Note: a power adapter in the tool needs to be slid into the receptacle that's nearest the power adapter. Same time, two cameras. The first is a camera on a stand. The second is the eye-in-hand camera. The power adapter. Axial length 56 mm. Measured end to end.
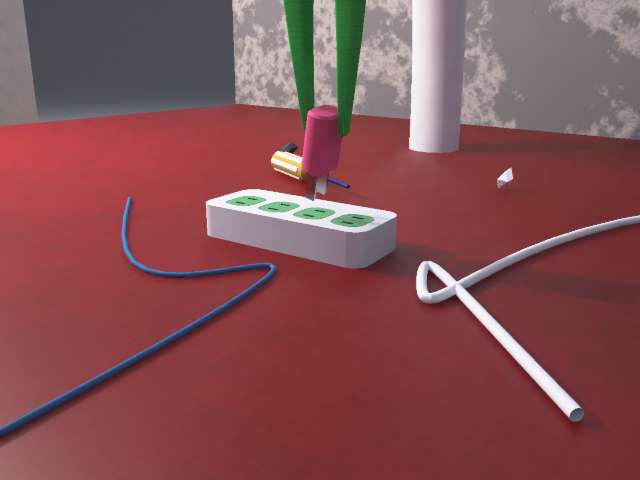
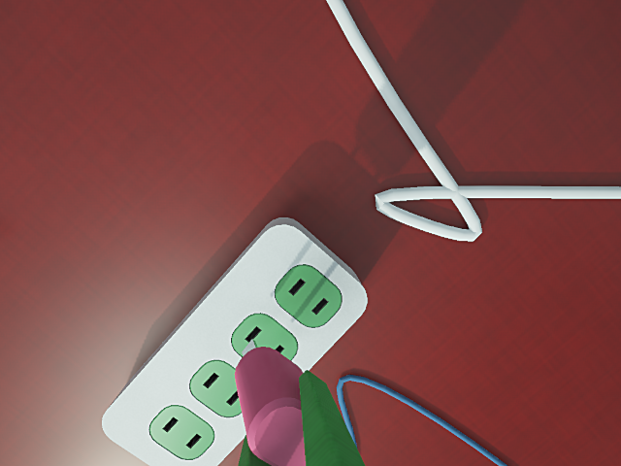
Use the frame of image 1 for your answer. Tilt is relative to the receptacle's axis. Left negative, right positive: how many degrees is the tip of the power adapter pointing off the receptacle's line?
-7°
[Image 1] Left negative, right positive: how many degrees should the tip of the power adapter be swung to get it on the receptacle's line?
7°
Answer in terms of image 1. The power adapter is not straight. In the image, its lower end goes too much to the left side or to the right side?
left
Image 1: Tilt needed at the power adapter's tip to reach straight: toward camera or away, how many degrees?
Toward, 13°
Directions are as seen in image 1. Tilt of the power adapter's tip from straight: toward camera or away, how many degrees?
Away, 13°
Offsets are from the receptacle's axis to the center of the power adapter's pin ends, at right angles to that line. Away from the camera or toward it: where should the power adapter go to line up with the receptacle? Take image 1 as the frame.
Toward it
